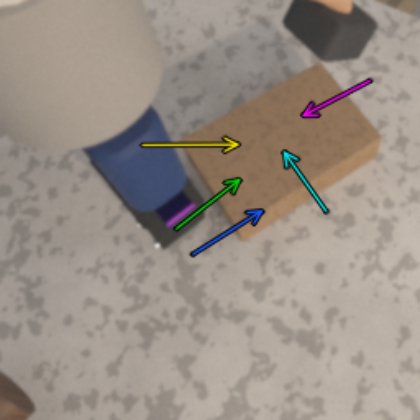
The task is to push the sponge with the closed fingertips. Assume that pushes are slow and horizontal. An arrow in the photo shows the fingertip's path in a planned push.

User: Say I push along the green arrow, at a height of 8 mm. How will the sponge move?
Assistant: It slides along with almost no turn.
